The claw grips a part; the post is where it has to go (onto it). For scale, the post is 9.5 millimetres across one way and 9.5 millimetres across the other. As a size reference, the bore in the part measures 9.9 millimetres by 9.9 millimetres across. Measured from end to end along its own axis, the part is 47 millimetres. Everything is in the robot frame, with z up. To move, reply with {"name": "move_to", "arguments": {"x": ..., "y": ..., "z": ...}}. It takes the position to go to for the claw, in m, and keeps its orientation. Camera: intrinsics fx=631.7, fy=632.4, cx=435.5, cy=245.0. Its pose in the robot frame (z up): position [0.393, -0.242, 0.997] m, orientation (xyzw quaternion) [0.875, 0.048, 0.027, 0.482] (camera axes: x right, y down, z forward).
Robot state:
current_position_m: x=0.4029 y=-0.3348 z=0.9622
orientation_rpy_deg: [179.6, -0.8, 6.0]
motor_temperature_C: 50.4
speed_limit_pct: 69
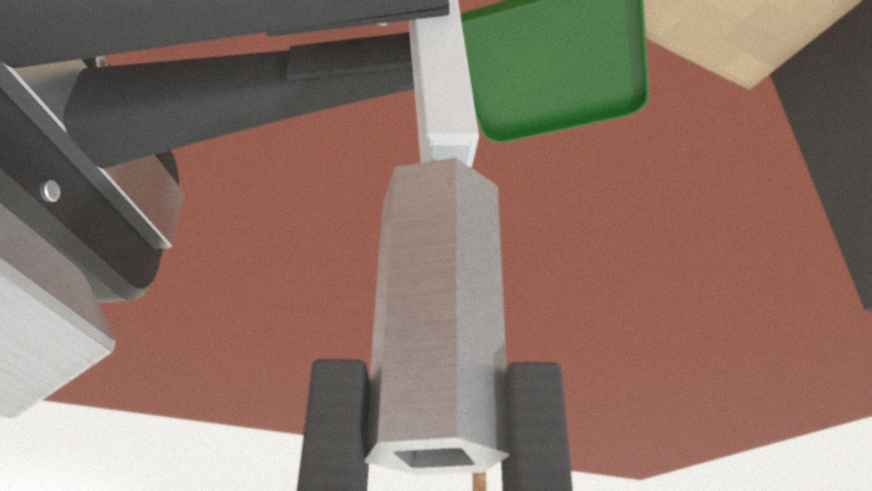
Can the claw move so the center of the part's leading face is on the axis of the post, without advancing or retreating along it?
{"name": "move_to", "arguments": {"x": 0.4049, "y": -0.3310, "z": 0.9620}}

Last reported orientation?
[179.6, -0.8, 6.0]
